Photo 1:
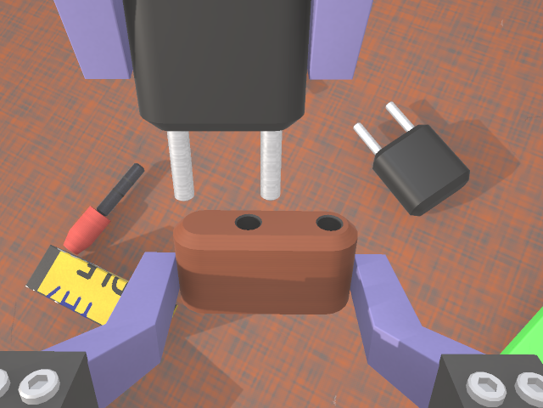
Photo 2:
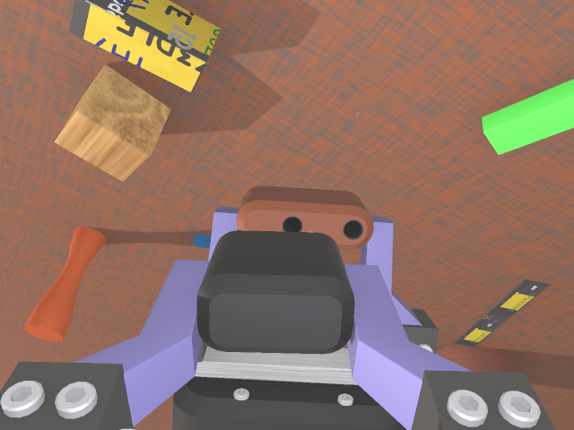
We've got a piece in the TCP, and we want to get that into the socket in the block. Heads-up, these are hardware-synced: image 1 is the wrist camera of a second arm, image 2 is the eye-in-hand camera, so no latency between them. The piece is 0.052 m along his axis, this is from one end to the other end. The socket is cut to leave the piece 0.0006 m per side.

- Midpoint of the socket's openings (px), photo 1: (289,222)
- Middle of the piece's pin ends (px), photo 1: (227,196)
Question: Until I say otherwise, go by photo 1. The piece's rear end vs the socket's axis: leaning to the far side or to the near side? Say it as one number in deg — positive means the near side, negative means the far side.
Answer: 0
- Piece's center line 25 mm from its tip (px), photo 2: (276,269)
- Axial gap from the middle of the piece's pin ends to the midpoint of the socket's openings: 7.7 mm
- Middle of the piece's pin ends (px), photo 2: (277,236)
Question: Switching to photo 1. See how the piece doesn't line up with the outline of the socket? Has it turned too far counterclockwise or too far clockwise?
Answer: counterclockwise
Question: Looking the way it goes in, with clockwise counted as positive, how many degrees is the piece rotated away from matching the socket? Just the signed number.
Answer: -2
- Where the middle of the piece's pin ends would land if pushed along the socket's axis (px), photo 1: (228,224)
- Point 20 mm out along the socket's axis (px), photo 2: (328,250)
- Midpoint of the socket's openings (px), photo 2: (323,228)
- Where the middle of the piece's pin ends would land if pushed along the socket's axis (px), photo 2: (277,229)
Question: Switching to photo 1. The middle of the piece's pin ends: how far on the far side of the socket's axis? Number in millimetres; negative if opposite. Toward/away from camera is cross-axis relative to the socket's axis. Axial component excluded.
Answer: -1.0
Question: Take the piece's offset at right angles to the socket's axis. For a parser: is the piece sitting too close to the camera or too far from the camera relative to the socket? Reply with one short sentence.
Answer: It is too close to the camera.
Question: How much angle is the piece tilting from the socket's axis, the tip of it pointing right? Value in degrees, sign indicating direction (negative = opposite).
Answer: 0
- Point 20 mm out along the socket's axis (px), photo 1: (292,145)
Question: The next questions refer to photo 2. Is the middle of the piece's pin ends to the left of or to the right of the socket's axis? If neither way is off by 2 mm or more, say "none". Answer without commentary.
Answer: Left
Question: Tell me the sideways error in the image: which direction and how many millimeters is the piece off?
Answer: Left, 14.0 mm
